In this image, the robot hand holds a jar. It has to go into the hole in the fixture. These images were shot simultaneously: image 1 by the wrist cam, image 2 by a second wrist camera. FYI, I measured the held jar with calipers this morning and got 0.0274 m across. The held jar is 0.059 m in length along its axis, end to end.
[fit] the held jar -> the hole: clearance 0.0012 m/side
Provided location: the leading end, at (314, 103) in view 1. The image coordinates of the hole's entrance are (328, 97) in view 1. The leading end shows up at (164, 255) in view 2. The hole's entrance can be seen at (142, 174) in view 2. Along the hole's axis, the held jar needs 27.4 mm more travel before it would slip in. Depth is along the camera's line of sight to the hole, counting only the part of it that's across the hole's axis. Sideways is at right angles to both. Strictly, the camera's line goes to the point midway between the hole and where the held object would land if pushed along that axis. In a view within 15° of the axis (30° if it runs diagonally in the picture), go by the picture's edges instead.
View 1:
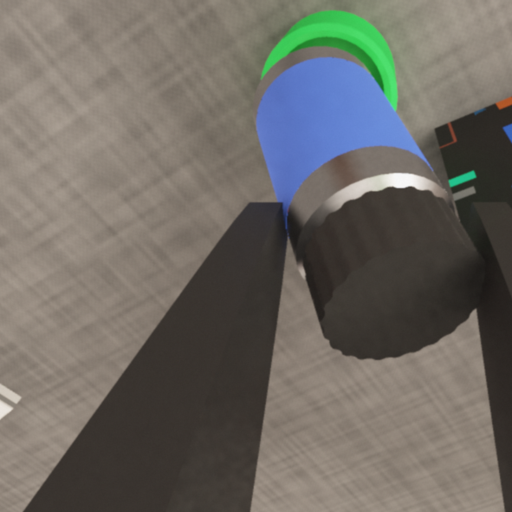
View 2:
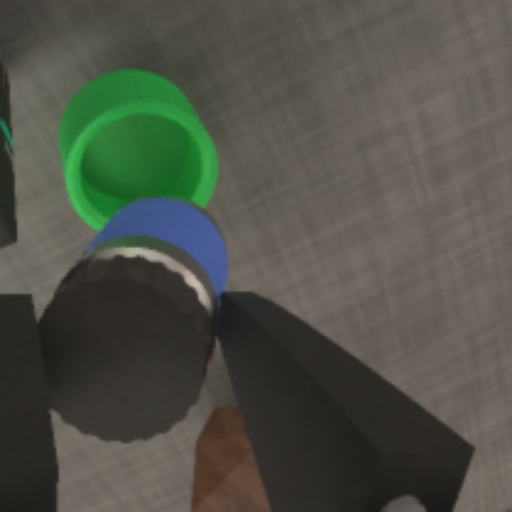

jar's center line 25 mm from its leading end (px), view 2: (148, 291)

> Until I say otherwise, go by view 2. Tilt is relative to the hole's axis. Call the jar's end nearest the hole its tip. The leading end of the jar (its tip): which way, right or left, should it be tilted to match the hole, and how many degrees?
Left, 11°

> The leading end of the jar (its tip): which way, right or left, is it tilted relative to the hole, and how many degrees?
Right, 11°
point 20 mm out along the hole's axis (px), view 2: (157, 214)
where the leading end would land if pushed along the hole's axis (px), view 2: (144, 196)
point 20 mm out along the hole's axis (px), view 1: (322, 120)

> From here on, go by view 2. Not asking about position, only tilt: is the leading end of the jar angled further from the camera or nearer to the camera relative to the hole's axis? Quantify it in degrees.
20 degrees further

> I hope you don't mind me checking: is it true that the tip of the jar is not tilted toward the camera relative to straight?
Yes

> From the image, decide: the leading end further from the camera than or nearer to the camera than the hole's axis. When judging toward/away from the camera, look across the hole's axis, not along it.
further
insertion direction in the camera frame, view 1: [0.01, -0.52, 0.85]
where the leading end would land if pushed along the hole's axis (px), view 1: (324, 74)
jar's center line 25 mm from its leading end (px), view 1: (345, 170)

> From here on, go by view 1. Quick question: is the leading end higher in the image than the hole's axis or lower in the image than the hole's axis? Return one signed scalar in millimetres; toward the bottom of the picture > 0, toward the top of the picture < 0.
-5.9
